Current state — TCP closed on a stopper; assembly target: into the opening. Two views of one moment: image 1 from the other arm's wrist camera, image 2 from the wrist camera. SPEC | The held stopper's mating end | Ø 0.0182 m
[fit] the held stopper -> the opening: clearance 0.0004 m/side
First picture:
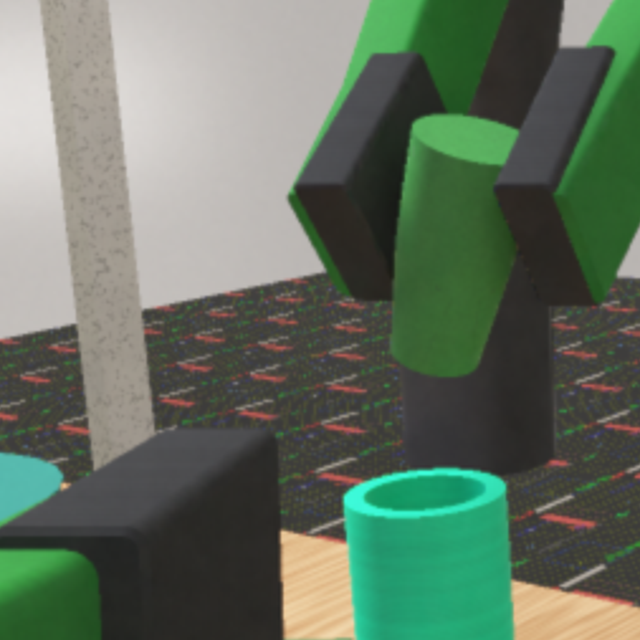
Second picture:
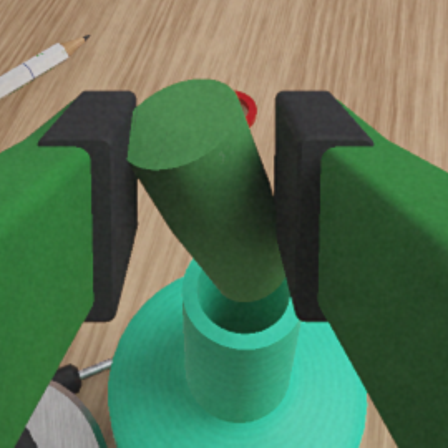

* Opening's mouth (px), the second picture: x=243, y=288
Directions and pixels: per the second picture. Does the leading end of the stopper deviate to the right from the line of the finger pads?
Yes
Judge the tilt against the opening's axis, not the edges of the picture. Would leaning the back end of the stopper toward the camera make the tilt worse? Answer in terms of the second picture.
No
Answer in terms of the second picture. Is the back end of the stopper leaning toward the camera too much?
No
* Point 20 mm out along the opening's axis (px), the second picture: x=247, y=234
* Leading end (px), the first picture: x=434, y=355
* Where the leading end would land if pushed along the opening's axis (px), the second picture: x=247, y=321
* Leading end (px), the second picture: x=251, y=267
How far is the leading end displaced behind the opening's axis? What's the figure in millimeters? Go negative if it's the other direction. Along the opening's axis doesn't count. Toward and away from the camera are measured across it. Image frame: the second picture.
-7
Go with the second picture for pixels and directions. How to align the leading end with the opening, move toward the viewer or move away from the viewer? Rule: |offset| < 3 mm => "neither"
Away
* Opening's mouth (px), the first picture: x=425, y=492
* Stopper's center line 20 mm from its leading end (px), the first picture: x=457, y=240
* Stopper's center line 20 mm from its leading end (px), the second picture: x=214, y=193
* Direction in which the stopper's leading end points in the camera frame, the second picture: [0.33, 0.76, 0.55]
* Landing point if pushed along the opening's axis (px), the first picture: x=443, y=479
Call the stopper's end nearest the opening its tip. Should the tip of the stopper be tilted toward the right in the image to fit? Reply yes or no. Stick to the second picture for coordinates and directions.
no
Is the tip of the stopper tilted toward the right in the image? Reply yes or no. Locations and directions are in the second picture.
yes
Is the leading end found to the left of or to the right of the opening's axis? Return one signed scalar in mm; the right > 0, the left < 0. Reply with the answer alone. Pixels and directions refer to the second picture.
1
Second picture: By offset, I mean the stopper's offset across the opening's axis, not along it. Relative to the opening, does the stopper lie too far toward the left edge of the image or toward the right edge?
It lies too far toward the right edge.
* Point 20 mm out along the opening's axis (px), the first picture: x=416, y=367
